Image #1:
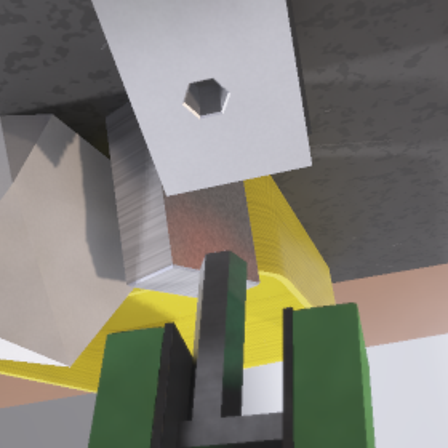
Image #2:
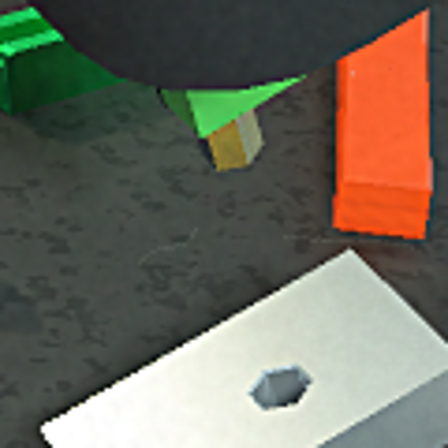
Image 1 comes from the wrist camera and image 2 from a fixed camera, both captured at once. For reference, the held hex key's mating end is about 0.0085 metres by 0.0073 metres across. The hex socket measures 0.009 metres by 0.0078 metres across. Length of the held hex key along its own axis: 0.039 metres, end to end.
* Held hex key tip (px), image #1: [223, 263]
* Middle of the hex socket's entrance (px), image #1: [206, 98]
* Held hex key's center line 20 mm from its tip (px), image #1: [217, 360]
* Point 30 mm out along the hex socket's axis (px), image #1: [214, 201]
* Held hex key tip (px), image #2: [233, 151]
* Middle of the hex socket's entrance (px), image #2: [280, 387]
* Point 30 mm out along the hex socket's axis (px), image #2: [221, 227]
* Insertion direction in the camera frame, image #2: [0.25, 0.65, 0.71]
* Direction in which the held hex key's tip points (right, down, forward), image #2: [0.20, 0.59, 0.78]
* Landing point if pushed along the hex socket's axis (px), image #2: [310, 369]
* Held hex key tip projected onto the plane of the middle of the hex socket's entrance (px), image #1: [212, 119]

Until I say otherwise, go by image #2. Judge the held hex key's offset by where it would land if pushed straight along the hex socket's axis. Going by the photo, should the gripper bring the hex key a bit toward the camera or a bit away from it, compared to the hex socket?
A bit toward the camera, 1 mm.

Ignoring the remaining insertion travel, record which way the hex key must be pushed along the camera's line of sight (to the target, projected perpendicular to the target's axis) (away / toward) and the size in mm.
Toward, 1 mm

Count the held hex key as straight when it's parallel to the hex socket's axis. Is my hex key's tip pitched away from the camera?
Yes.

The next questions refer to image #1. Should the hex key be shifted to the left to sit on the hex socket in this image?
Yes

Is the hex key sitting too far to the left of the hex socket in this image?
No
